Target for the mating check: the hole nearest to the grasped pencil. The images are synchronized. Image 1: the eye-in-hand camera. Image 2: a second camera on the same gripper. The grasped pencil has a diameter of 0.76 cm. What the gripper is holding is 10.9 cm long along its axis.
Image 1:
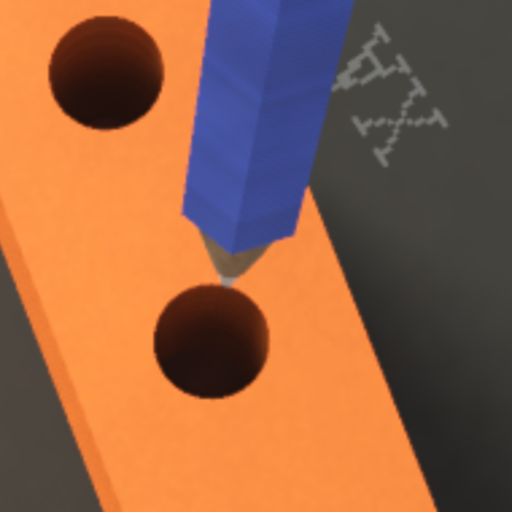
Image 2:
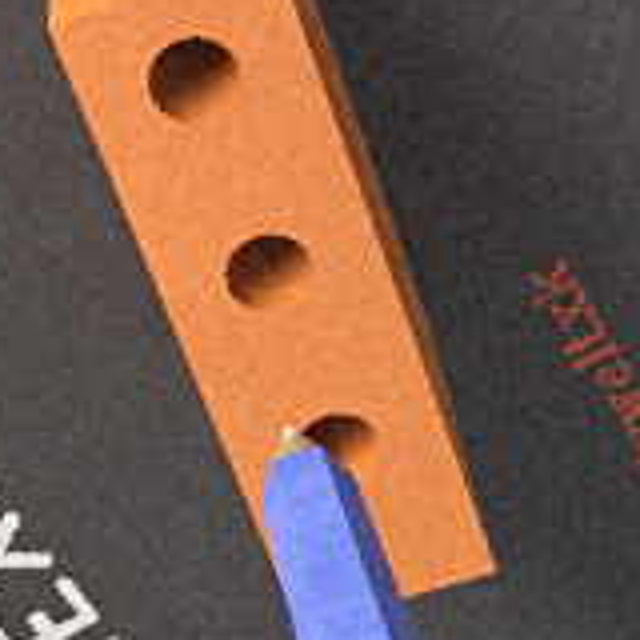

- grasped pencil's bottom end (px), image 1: (226, 281)
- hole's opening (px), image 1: (211, 341)
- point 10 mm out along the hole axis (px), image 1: (217, 318)
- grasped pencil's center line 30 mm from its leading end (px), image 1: (272, 48)
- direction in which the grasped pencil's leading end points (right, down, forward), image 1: [0.03, 0.24, 0.97]
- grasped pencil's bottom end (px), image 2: (289, 431)
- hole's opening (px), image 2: (269, 273)
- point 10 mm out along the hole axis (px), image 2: (276, 325)
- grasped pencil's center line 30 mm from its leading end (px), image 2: (339, 584)
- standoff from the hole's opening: 27 mm
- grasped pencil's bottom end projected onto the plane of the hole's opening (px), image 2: (268, 278)
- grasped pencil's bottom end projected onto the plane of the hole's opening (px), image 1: (210, 348)

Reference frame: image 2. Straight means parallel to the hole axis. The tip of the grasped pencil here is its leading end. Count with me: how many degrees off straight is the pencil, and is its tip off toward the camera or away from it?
12 degrees, away from the camera.

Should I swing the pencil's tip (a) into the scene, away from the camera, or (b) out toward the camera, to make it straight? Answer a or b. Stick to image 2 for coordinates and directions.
b

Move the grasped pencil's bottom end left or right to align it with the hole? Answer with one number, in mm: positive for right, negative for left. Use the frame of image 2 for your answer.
0

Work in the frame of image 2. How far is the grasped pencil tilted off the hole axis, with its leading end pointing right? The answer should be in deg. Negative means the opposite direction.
-4

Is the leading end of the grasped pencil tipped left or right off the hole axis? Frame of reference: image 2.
left
